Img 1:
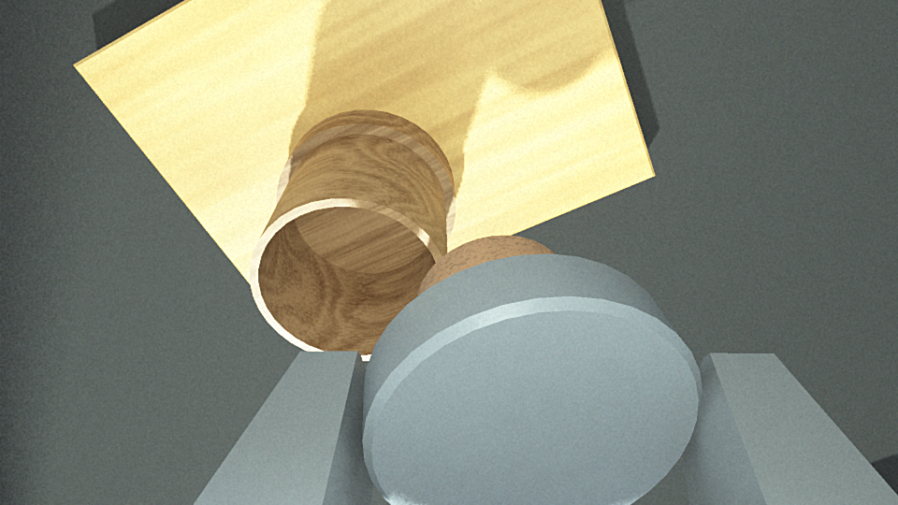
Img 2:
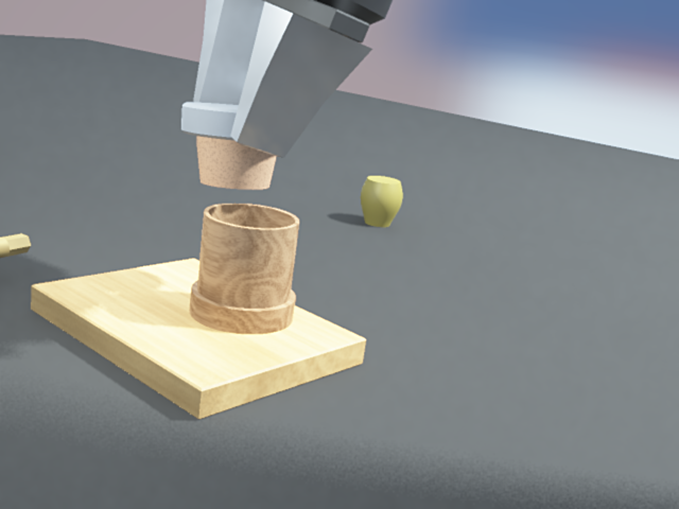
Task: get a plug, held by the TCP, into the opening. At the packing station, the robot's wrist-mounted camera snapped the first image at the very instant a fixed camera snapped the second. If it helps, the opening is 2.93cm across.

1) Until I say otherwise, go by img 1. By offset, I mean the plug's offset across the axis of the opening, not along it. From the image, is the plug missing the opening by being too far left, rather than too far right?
No
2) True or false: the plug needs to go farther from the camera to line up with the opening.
True
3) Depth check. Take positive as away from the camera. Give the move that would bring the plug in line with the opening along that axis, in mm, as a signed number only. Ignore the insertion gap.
+1.4
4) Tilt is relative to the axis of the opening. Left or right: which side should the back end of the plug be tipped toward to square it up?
Left
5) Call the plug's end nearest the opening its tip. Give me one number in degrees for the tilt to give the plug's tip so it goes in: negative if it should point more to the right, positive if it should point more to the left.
-5.4°
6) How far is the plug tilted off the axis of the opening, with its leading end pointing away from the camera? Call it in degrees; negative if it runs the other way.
0.7
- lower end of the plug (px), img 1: (494,303)
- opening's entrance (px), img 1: (350,287)
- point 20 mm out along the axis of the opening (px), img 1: (331,374)
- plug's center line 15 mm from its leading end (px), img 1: (515,370)
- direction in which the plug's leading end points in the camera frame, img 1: [-0.12, -0.51, 0.85]
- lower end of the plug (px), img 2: (235,184)
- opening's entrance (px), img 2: (252,215)
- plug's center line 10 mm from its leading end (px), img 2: (236,156)
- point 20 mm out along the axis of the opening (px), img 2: (258,157)
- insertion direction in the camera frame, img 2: [-0.13, 0.95, 0.29]
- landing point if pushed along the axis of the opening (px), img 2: (233,198)
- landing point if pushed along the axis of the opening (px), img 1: (491,284)
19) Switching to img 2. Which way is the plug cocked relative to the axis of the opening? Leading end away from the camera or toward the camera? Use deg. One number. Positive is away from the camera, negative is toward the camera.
-5.1
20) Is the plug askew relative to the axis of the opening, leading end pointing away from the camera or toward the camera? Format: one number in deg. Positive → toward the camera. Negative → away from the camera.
5.1
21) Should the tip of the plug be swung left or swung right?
It should be swung left.
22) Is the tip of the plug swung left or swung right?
It's swung right.
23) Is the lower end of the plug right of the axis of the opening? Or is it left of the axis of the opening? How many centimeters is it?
0.70 cm left
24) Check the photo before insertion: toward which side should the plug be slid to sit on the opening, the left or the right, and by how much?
The right, 7.0 mm
